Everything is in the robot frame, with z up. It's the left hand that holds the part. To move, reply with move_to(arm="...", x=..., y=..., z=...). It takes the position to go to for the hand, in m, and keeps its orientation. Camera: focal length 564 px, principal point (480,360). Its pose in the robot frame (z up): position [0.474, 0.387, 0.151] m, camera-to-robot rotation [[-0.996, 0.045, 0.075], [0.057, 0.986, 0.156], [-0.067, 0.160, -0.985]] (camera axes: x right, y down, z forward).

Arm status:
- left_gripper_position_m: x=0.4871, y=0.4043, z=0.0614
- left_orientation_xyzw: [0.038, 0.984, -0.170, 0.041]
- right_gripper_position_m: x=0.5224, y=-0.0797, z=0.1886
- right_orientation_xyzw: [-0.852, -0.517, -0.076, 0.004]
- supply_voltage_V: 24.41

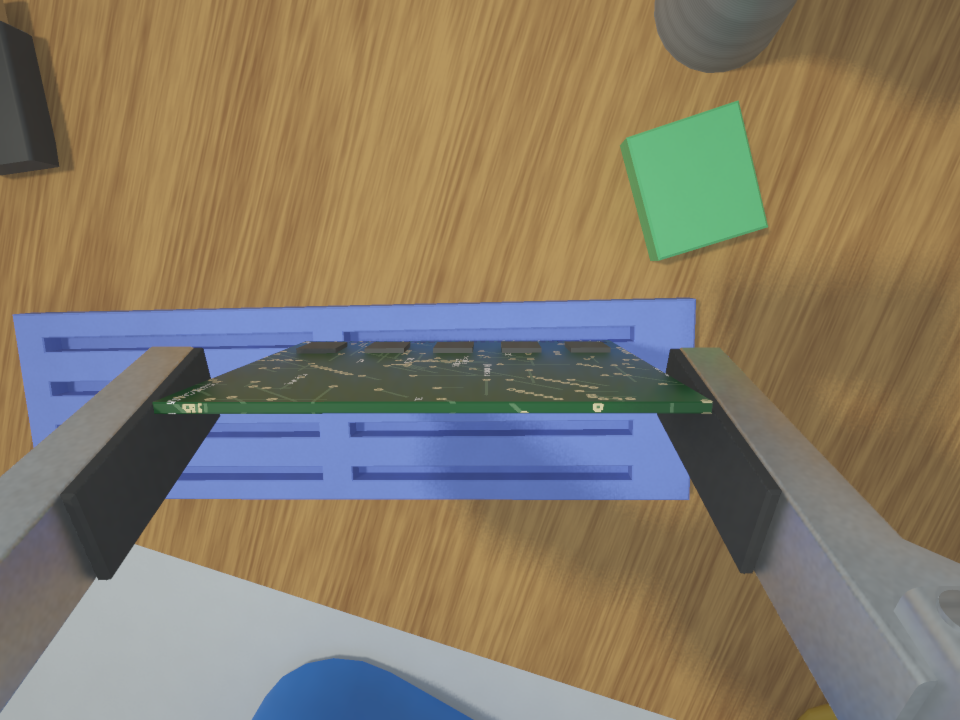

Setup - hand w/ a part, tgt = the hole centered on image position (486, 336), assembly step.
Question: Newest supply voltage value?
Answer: 24.41 V
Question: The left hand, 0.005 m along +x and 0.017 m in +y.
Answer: move_to(arm="left", x=0.4921, y=0.4213, z=0.0614)
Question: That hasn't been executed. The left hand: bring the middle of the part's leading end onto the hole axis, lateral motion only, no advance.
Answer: move_to(arm="left", x=0.4807, y=0.4042, z=0.0614)
